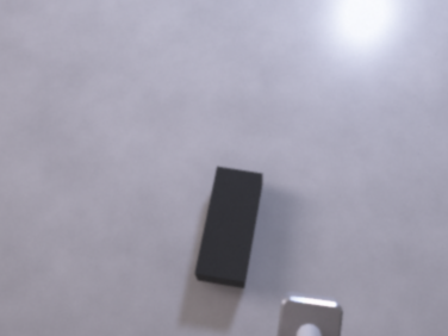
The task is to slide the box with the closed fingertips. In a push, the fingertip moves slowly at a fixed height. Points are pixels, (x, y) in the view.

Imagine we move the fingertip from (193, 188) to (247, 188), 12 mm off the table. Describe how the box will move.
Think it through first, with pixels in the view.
In the view, it goes mostly right.
The center of mass is at (230, 226).
The push's line passes above the center of mass.
Pushing right, above the center of mass, turns it clockwise.
Answer: It slides, and turns clockwise by about 40° (seen from above).
